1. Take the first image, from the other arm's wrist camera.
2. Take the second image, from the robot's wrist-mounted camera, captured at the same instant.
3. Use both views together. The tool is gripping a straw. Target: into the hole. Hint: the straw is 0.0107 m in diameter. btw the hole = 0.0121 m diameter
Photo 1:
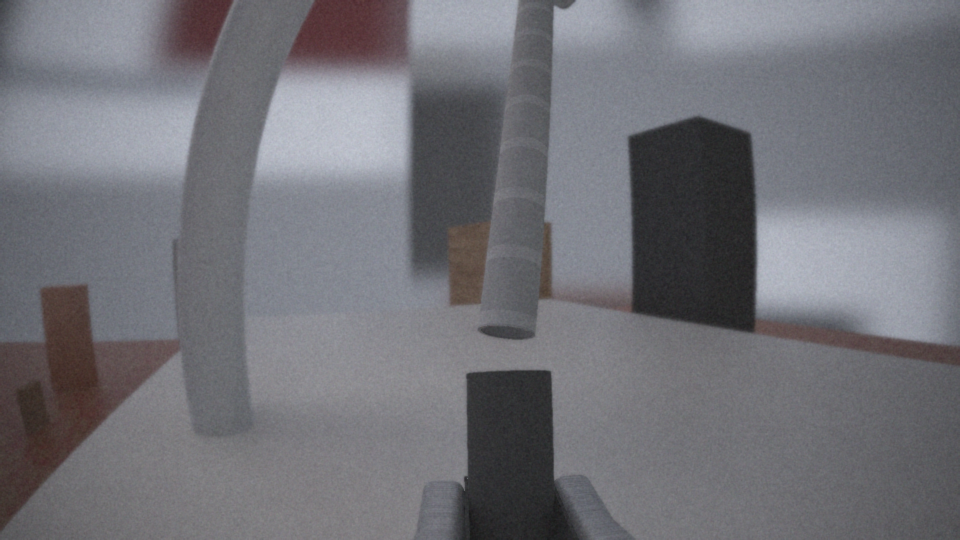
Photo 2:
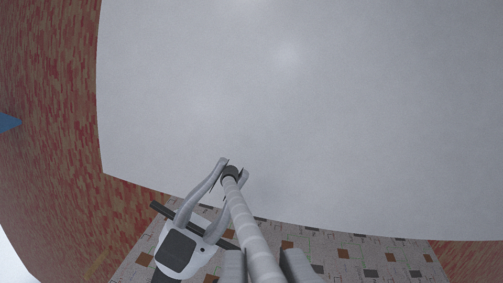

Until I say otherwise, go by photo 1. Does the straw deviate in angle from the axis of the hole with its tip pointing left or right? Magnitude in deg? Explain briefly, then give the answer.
Tip at [506, 333]
50 mm back along its center line: [527, 119]
If it were straight, that would be at [498, 107]
The difference has a component of 28.8 px right
At about 4.4 px/mm, that's 28.8 / 4.4 = 6.5 mm
Its back end leans asin(6.5 / 50) = 7° that way, so its tip points left
Answer: 7 degrees left
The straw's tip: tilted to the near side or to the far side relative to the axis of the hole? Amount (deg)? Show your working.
Tip at [506, 333]
50 mm back along its center line: [527, 119]
If it were straight, that would be at [498, 107]
The difference has a component of 10.7 px to the far side
At about 2.57 px/mm, that's 10.7 / 2.57 = 4.2 mm
Its back end leans asin(4.2 / 50) = 5° that way, so its tip points to the near side
Answer: 5 degrees to the near side
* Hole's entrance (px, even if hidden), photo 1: [508, 372]
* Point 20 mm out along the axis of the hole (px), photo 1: [505, 266]
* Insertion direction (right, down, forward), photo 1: [0.02, 0.96, -0.28]
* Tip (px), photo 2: [228, 182]
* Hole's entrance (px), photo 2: [229, 180]
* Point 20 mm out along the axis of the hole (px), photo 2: [227, 187]
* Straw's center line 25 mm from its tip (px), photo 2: [232, 191]
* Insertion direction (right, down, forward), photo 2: [-0.04, -0.09, 0.99]
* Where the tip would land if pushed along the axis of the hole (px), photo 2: [229, 180]
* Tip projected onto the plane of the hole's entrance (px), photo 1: [507, 373]
